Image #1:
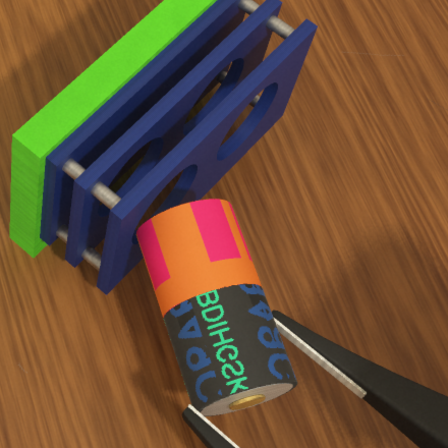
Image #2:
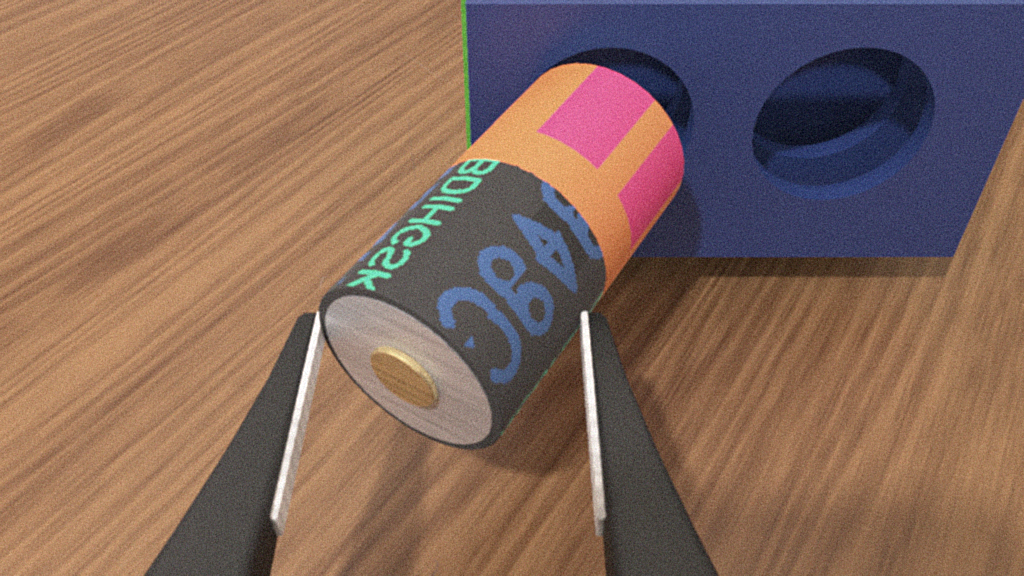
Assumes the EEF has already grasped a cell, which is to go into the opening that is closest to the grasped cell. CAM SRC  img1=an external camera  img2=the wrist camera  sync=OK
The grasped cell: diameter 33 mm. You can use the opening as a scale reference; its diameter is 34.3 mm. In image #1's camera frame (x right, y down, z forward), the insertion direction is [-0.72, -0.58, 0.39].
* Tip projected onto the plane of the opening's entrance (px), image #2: (598, 117)
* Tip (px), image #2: (601, 143)
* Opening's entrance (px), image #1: (165, 204)
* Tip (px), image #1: (183, 220)
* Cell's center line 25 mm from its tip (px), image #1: (208, 290)
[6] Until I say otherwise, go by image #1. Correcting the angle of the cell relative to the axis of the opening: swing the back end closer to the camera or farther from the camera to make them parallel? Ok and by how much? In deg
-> 10° farther
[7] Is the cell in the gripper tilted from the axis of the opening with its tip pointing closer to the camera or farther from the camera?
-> Farther
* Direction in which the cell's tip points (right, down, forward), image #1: [-0.24, -0.85, 0.46]
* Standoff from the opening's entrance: 8.7 mm
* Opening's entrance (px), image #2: (604, 128)
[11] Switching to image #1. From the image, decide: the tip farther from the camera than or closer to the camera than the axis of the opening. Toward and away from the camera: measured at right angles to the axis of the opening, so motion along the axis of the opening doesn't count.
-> Closer
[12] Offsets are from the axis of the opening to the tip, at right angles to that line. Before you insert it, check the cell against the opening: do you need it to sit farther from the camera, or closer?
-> Farther
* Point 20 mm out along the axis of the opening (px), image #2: (613, 190)
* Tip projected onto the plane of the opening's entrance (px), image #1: (163, 203)
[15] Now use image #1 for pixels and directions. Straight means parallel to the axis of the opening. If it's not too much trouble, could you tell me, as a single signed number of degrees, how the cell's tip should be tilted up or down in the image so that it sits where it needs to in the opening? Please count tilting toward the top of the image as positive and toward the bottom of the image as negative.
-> -31°
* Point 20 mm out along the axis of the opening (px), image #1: (211, 242)
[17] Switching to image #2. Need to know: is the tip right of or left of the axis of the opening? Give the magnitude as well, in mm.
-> 0.9 mm left
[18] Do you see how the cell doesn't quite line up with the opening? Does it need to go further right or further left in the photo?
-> It needs to go further right.
